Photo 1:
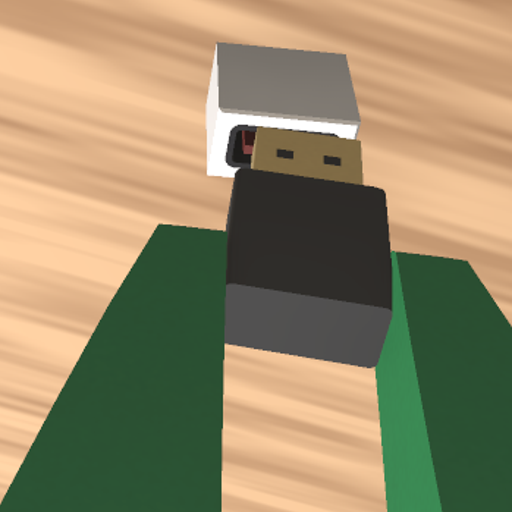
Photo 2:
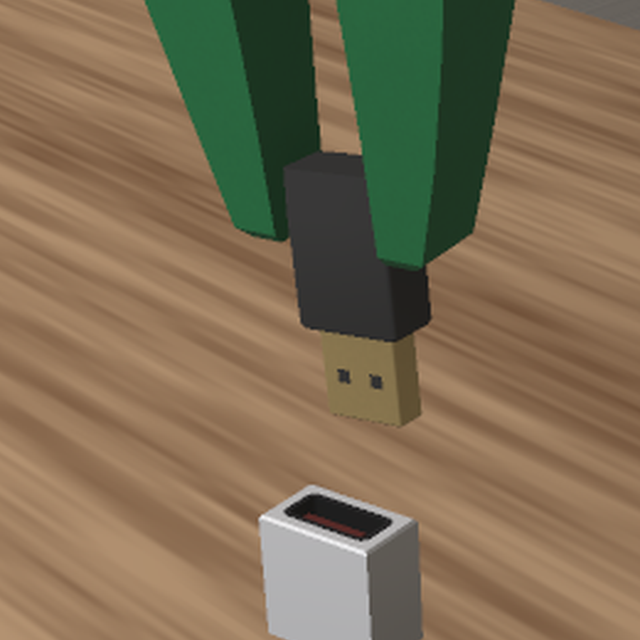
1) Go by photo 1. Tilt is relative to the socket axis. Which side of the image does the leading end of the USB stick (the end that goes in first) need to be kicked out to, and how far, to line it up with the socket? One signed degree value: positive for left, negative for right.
5°
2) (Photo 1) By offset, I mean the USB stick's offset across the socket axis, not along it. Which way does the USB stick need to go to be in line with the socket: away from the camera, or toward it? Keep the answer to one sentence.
It needs to go away from the camera.
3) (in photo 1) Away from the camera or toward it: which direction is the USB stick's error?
Toward the camera.
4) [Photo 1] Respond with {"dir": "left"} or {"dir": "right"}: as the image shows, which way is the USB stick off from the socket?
{"dir": "right"}
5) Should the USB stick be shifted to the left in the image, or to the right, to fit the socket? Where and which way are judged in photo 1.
It should be shifted to the left.
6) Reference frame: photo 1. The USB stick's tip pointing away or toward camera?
away
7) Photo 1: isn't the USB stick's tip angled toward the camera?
no
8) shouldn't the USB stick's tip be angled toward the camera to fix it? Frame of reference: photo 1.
yes
